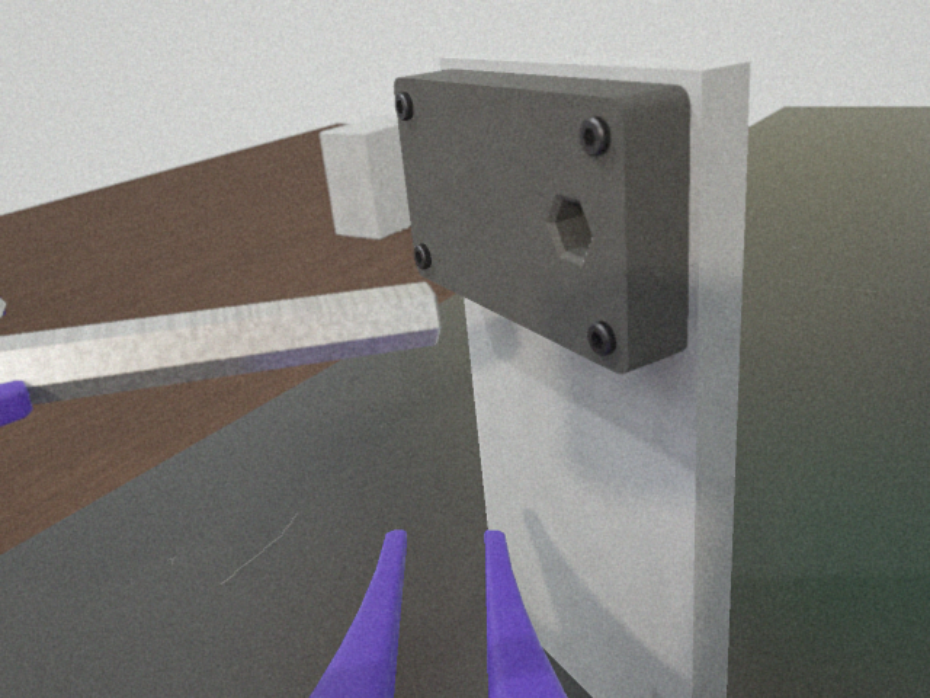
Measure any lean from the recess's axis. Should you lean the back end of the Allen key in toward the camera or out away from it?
toward
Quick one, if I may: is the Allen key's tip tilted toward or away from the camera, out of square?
Toward
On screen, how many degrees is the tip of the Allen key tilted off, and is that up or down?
8°, down
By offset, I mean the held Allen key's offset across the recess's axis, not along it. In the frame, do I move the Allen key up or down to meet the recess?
up
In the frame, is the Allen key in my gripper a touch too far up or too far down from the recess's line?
down
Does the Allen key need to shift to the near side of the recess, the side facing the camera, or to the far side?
near
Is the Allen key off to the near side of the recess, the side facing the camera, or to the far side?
far
